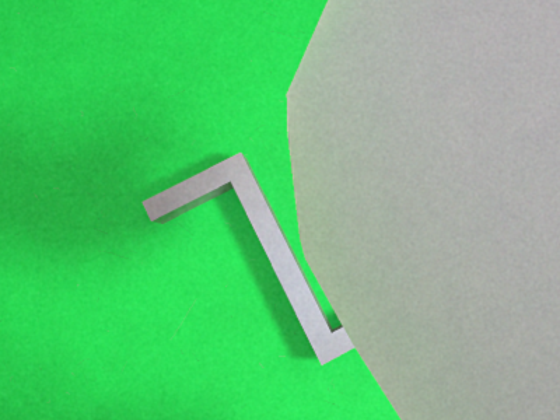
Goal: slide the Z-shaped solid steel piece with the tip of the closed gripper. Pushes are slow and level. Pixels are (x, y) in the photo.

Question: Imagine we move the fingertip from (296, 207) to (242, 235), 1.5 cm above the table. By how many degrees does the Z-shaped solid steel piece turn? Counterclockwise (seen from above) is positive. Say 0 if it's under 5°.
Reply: 14

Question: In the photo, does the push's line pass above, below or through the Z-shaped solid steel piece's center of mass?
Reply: Above it
